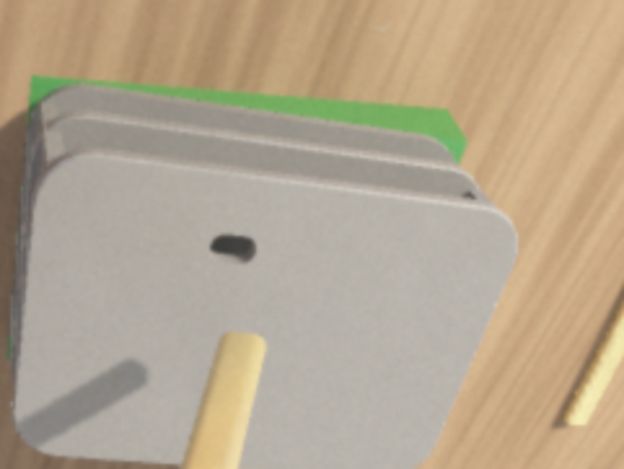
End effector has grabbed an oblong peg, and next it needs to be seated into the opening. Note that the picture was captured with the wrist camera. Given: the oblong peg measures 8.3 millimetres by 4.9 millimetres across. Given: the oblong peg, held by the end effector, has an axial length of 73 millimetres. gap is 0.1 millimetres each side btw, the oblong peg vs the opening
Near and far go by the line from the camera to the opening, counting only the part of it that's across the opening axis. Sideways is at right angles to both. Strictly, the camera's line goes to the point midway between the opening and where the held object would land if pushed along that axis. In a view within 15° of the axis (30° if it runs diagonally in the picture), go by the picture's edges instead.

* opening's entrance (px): (233, 249)
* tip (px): (242, 345)
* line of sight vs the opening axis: 28 degrees
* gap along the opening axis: 12.8 mm
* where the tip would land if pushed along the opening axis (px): (229, 309)
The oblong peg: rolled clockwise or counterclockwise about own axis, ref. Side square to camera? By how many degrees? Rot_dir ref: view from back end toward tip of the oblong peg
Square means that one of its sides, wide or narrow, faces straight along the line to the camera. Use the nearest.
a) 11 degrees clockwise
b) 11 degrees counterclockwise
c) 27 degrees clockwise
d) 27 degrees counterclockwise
b
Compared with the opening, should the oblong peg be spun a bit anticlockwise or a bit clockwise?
clockwise
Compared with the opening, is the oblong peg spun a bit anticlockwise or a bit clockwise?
anticlockwise
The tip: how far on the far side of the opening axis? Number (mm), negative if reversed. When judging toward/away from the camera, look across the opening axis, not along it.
10.6
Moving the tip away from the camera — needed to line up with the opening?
no
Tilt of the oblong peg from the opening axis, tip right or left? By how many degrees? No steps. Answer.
right, 18 degrees
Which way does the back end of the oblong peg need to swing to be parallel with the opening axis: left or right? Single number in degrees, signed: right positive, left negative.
18
